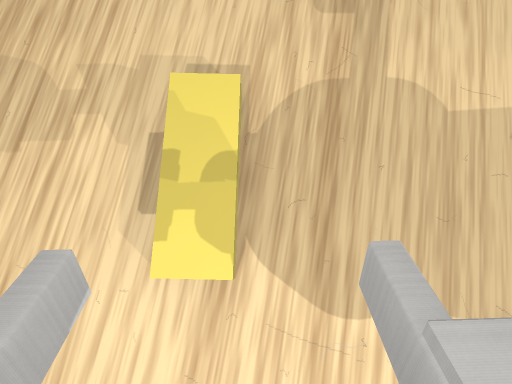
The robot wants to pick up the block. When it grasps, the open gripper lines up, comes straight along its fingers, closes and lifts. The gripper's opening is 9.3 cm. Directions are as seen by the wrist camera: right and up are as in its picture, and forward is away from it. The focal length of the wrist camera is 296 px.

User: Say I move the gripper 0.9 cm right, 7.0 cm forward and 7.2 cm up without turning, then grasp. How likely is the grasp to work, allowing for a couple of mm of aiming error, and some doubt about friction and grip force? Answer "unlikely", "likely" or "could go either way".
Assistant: could go either way

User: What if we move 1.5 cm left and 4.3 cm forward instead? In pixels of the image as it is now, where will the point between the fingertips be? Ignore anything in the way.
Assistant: [202, 243]

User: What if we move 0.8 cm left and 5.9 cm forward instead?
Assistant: [220, 238]
